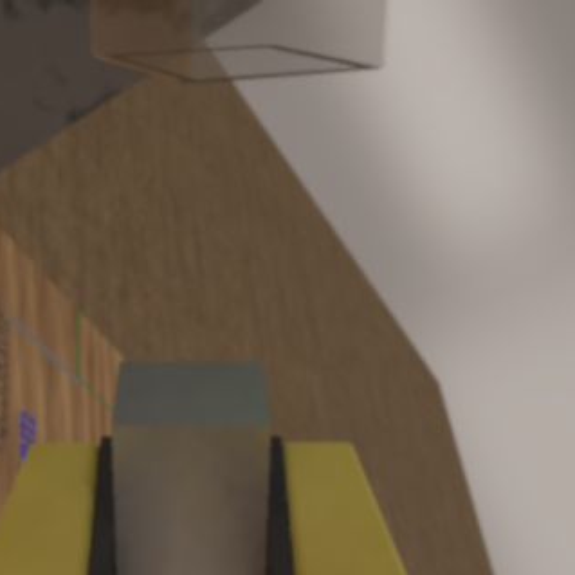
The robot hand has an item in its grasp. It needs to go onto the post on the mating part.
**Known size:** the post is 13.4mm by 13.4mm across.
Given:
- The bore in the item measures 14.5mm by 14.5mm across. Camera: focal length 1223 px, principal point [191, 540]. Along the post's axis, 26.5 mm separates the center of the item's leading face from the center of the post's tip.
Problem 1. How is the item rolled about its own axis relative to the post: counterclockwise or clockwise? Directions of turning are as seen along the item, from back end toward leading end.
counterclockwise
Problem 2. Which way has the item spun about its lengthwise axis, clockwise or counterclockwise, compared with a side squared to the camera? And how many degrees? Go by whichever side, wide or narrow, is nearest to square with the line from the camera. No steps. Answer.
counterclockwise, 29 degrees
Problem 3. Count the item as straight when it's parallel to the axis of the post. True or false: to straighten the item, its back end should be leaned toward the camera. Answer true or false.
true
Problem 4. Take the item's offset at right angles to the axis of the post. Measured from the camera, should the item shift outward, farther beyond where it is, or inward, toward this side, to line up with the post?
Inward
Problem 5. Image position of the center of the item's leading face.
[234, 62]
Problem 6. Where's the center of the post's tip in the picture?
[191, 391]
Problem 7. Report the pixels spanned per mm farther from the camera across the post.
4.7
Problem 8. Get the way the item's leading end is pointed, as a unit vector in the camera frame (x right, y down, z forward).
[0.00, 0.88, 0.48]
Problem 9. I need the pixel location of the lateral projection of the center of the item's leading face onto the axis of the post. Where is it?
[191, 79]
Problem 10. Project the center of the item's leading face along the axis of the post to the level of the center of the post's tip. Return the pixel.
[229, 360]
